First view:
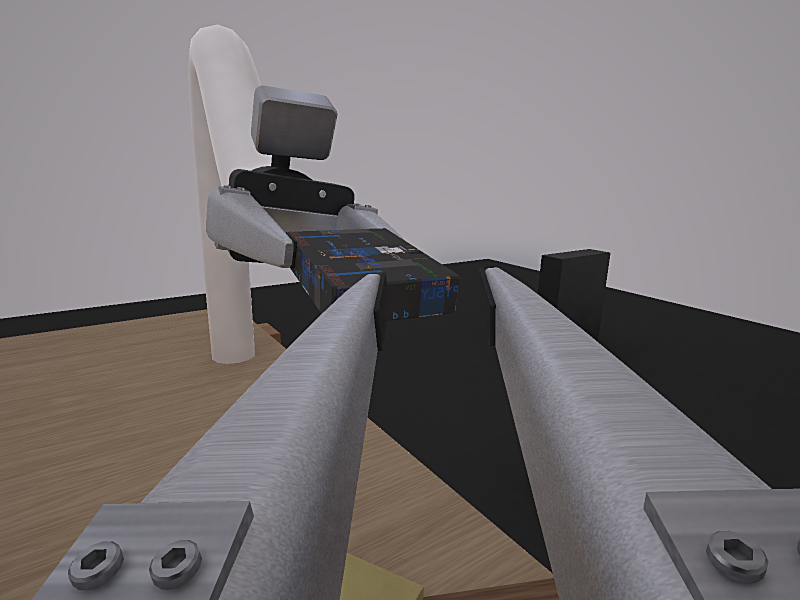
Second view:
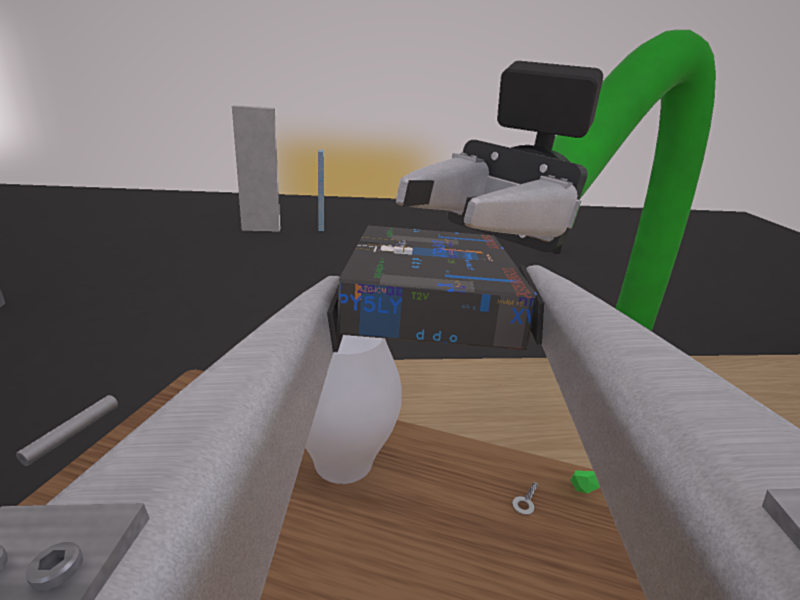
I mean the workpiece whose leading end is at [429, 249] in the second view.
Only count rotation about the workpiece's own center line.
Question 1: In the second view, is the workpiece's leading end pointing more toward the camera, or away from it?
away

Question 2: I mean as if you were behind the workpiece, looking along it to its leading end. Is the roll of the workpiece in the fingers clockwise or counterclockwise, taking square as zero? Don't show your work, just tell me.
clockwise

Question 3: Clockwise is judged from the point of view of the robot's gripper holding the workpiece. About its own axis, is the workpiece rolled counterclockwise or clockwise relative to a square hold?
clockwise
